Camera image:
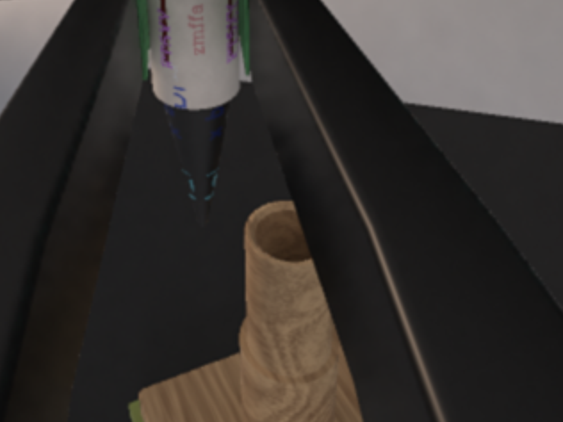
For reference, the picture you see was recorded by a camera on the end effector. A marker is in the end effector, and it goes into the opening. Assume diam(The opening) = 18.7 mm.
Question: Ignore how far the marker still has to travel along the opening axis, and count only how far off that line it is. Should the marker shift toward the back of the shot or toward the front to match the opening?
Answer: Toward the back
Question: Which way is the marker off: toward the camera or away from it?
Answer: Toward the camera, 18.9 mm.
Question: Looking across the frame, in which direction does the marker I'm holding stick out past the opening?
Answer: To the left.
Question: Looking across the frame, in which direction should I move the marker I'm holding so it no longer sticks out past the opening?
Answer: To the right.
